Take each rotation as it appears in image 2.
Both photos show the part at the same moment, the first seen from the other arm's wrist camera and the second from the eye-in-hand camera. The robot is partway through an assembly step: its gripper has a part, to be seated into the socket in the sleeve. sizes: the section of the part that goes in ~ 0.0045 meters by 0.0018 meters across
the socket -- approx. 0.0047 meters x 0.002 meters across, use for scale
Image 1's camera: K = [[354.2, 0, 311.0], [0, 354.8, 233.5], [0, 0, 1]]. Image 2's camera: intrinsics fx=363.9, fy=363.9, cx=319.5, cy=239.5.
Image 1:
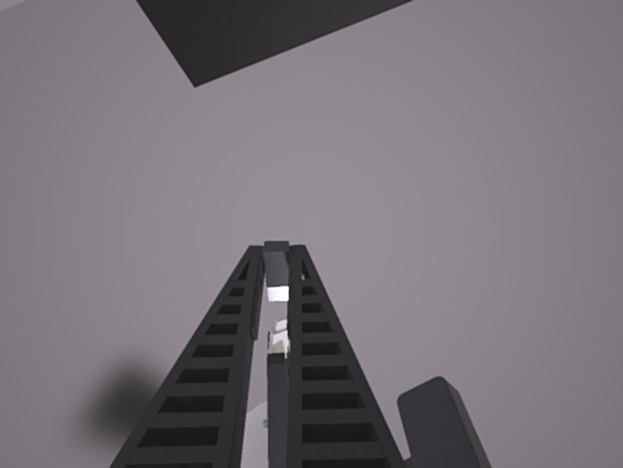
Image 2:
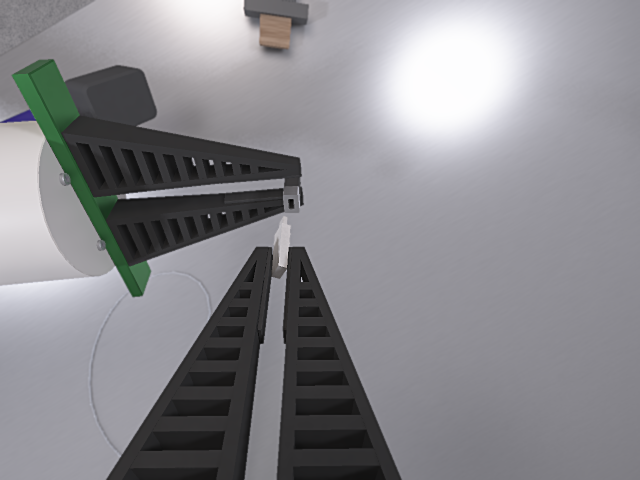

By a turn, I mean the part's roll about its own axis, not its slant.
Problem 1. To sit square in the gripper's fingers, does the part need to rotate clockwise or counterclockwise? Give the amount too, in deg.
counterclockwise, 25.5°

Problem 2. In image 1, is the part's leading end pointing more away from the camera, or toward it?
toward

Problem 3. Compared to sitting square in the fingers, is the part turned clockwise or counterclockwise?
clockwise
